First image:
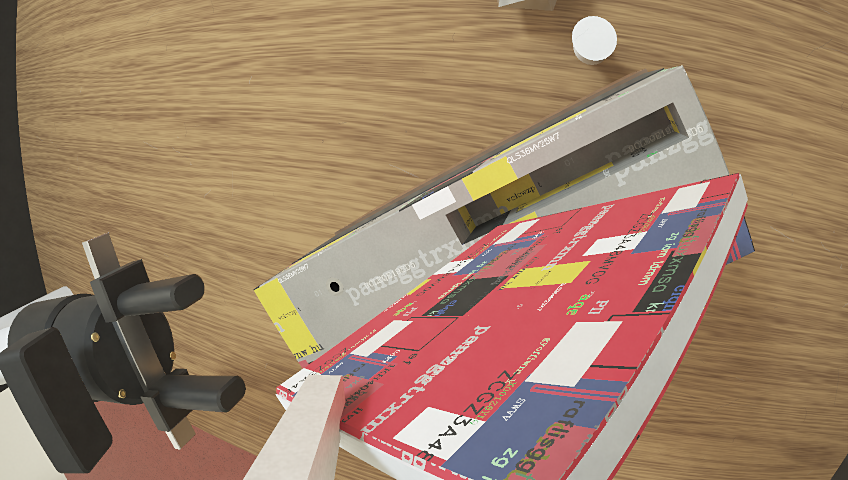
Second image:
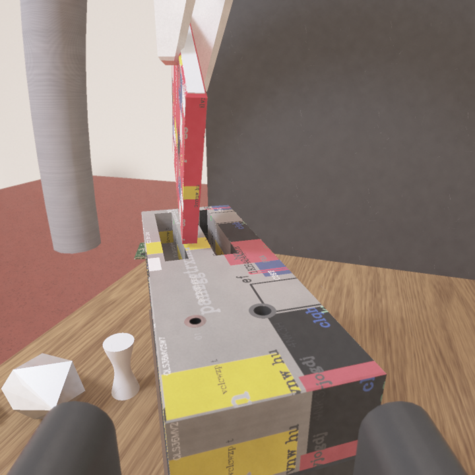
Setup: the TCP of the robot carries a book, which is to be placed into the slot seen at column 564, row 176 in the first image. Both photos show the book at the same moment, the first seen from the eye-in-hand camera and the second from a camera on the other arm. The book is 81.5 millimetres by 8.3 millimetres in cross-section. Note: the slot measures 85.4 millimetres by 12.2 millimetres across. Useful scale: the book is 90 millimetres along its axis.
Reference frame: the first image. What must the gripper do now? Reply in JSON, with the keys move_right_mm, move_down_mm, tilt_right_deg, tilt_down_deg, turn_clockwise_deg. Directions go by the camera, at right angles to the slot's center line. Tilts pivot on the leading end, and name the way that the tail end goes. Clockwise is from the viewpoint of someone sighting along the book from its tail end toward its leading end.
{"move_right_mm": -13.0, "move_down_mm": -5.7, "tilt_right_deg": 26, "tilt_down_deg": -15, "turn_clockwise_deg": -4}
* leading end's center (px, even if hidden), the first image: (606,215)
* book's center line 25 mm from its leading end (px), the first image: (563,259)
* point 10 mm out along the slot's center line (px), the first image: (563,182)
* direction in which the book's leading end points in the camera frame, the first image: [0.69, -0.46, 0.56]
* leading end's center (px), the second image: (183,194)
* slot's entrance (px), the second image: (168,232)
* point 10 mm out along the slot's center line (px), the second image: (167,217)
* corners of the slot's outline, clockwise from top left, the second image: (154,213), (171,212), (188,258), (165,261)
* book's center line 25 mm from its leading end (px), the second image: (184,162)
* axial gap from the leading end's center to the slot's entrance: 21.7 mm
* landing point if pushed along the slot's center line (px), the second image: (185,226)
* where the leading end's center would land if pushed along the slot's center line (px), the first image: (602,197)

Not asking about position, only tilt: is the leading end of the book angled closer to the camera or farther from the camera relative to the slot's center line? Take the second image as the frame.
farther

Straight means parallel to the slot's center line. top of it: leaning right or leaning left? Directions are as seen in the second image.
right
